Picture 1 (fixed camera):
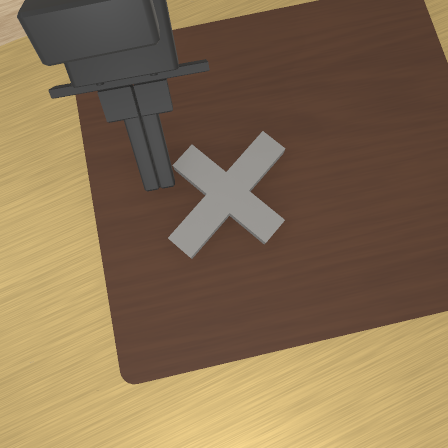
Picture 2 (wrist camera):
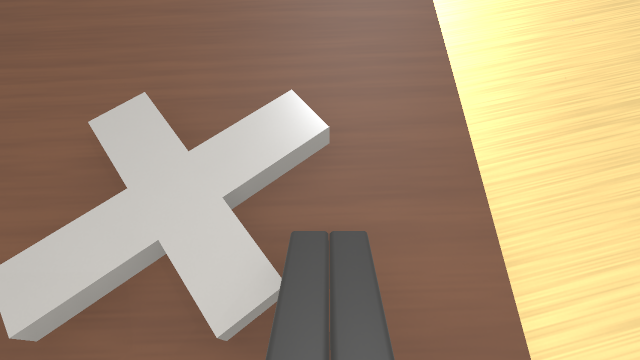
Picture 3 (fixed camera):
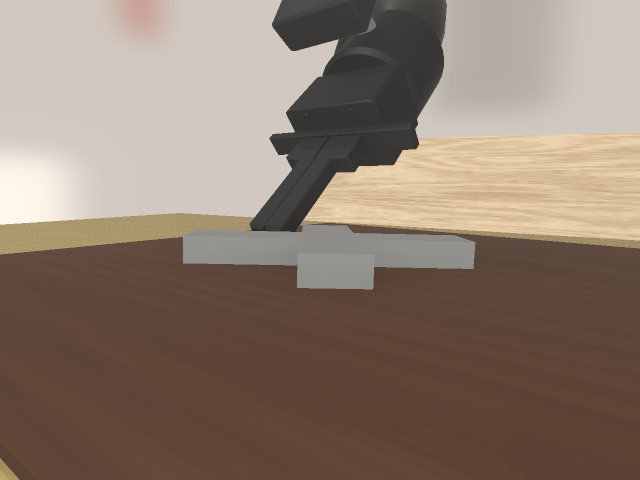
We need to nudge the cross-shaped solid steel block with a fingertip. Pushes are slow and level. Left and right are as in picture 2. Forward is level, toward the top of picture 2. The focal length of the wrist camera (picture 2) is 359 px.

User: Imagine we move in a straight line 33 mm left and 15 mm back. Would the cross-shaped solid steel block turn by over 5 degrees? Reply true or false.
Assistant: true

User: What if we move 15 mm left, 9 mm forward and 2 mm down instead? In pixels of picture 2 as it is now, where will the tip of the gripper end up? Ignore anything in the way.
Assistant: [285, 221]

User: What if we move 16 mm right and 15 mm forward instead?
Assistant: [374, 201]

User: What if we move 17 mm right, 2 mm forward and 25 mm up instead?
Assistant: [391, 203]
